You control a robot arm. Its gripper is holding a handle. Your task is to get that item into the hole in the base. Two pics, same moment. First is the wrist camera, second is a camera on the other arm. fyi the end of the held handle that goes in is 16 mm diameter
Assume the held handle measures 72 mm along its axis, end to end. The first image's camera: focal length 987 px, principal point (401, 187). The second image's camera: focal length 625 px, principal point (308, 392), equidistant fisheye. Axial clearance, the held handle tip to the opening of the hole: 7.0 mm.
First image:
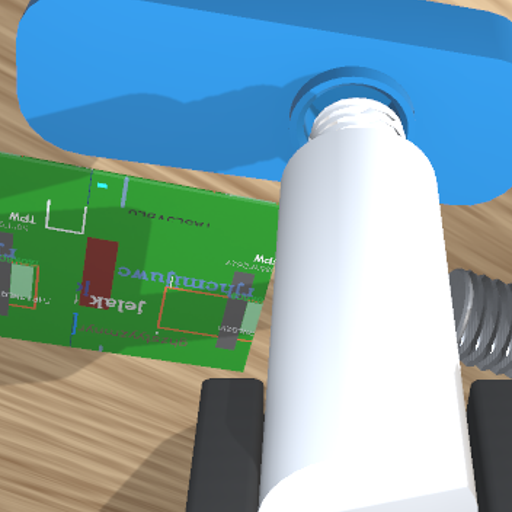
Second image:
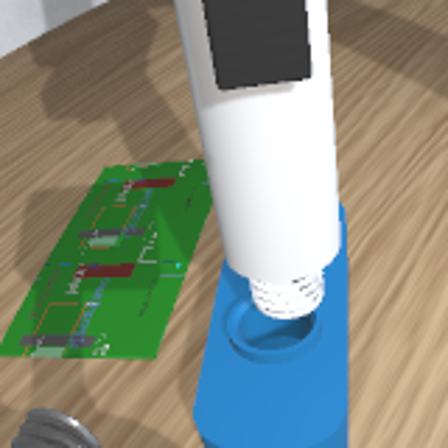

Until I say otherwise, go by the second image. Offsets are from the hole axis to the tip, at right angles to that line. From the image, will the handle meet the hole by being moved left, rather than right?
Yes

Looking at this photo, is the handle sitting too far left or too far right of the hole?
It's sitting too far right.

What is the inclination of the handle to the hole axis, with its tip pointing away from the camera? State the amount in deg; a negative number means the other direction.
0

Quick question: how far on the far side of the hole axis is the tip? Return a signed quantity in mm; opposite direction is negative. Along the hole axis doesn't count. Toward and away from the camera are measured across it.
-0.6

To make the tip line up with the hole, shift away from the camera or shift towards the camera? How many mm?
0.6 mm away

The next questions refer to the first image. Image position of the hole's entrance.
(352, 130)

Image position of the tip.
(357, 135)

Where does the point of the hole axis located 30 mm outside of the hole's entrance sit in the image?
(355, 246)

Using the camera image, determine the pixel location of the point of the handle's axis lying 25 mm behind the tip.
(360, 235)

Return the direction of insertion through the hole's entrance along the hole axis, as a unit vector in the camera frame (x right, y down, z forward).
[-0.06, -0.63, 0.78]

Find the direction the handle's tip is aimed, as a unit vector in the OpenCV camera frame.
[-0.05, -0.63, 0.78]

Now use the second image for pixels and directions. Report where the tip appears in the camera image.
(288, 296)

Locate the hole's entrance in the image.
(273, 319)

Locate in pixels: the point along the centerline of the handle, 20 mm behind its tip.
(279, 222)

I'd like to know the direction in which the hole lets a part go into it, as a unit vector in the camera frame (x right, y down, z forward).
[0.07, 0.62, 0.78]

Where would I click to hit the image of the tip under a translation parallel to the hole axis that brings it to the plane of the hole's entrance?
(291, 318)

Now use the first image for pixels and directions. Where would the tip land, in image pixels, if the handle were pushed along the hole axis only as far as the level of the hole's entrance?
(356, 110)
